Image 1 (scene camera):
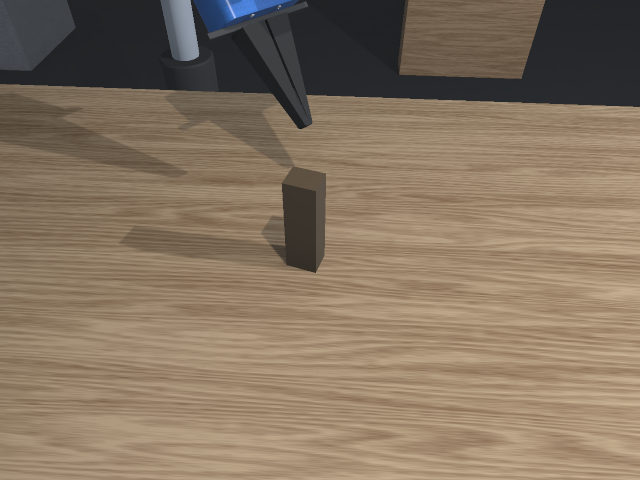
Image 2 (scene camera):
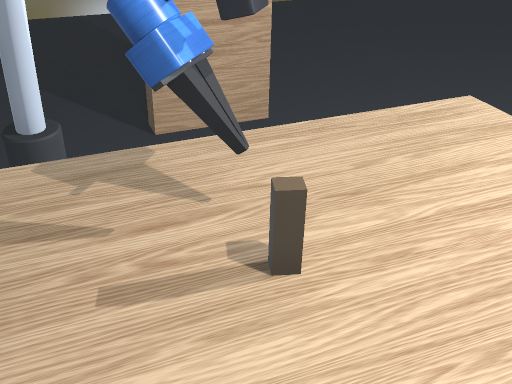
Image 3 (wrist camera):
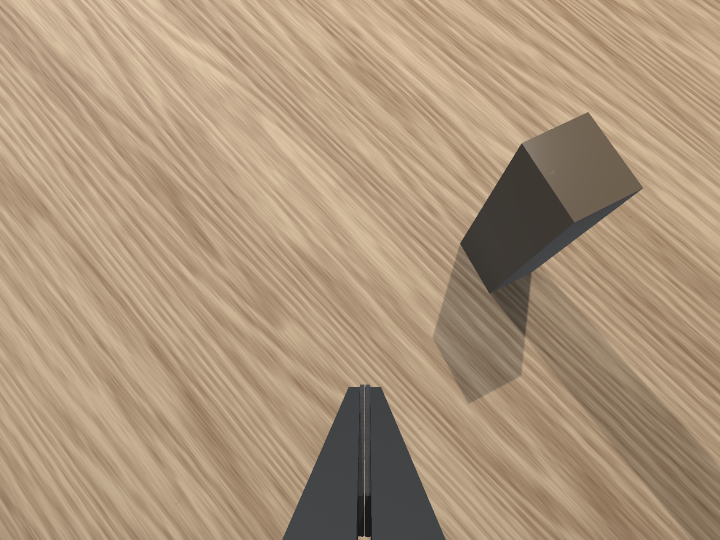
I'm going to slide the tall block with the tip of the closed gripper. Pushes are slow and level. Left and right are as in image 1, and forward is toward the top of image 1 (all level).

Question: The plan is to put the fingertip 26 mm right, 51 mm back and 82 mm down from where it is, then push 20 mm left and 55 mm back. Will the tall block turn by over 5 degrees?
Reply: Yes.
